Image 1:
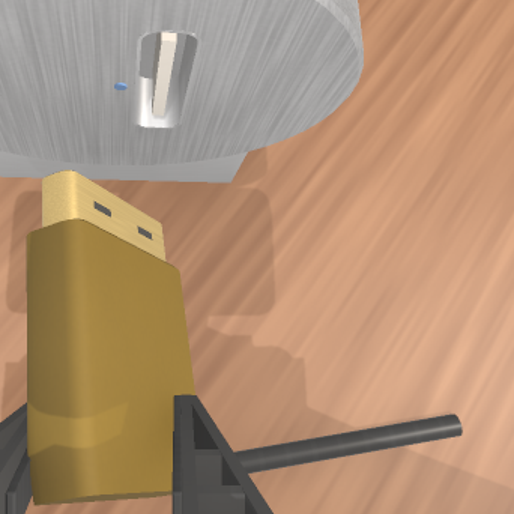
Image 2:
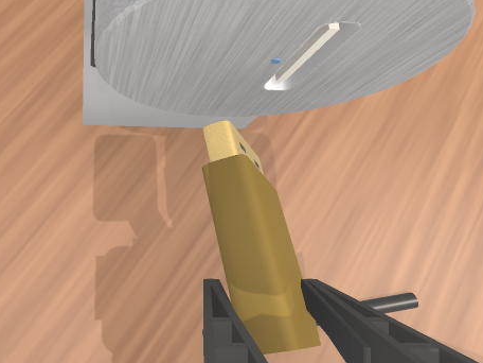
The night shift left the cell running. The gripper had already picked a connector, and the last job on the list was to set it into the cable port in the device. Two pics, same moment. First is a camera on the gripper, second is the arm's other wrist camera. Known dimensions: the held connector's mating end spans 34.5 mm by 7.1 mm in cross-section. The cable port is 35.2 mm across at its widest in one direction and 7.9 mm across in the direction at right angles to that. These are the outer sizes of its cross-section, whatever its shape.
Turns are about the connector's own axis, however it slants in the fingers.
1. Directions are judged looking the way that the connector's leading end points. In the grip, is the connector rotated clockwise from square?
No

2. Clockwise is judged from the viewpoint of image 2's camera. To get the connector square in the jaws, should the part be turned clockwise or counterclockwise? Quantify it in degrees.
Clockwise, 27°

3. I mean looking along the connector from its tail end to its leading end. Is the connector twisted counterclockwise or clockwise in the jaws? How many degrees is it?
Counterclockwise, 27°

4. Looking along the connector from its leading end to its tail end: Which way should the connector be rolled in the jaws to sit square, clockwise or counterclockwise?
Counterclockwise
